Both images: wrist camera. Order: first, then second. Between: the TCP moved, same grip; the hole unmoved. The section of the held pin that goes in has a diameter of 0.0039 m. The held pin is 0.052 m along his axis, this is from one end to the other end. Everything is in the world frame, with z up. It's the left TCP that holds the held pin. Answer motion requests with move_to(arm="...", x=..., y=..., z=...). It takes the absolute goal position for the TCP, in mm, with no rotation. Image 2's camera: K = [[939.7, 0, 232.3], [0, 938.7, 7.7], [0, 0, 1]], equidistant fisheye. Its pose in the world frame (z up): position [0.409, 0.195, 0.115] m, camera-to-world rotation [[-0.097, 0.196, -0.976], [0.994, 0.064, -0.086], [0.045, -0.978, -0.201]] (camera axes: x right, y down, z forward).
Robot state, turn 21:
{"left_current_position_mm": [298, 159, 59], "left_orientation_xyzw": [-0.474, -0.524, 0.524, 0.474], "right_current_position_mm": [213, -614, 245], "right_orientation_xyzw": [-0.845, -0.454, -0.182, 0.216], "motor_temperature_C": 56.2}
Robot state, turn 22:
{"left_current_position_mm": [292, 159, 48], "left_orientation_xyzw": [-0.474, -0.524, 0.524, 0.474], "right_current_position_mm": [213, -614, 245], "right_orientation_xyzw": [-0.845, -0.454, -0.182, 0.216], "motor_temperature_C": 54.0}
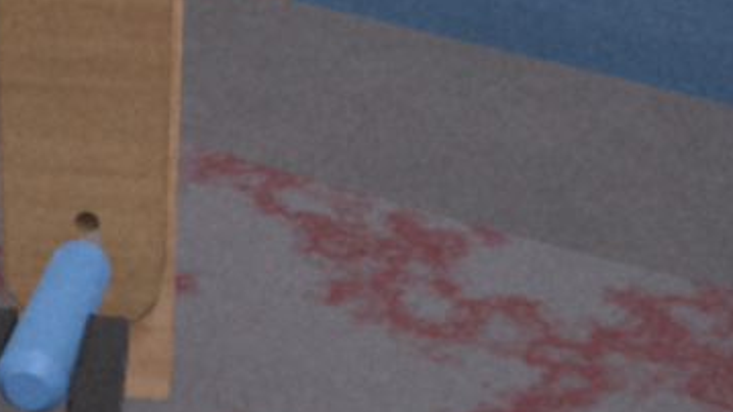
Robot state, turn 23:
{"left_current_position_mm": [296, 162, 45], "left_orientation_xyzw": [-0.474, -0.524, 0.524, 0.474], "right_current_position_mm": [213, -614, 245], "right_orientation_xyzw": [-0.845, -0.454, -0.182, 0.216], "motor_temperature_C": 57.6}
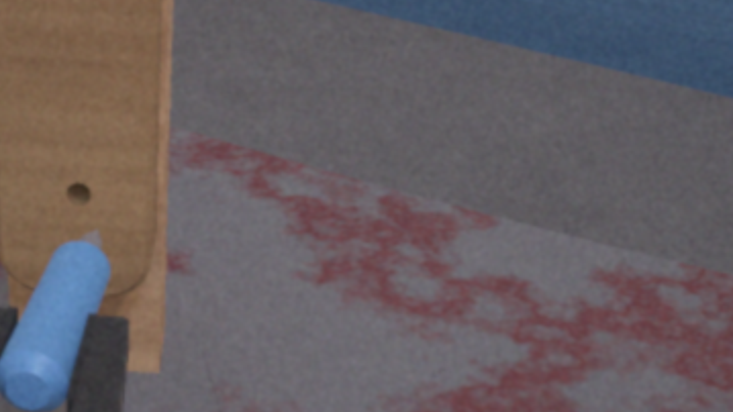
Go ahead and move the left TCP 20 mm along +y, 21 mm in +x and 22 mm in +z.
move_to(arm="left", x=317, y=182, z=67)
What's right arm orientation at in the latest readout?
[-0.845, -0.454, -0.182, 0.216]
